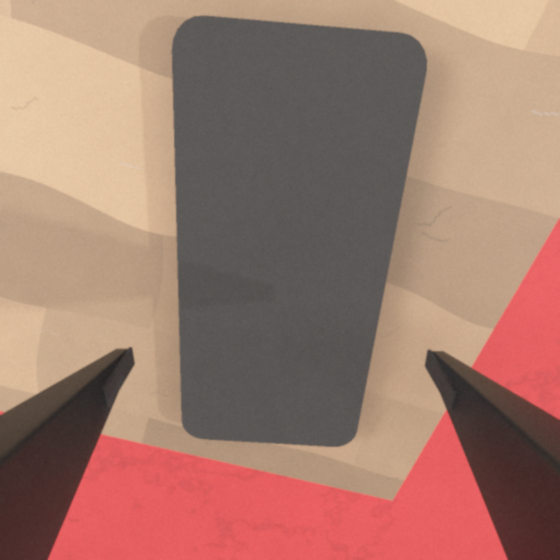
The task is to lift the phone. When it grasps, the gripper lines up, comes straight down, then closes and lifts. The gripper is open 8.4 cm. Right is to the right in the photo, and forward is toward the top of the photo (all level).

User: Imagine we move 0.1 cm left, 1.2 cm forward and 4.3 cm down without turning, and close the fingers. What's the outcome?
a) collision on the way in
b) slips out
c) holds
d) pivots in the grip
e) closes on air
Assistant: c

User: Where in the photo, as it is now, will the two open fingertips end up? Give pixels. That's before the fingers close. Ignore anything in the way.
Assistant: [165, 263] and [388, 265]
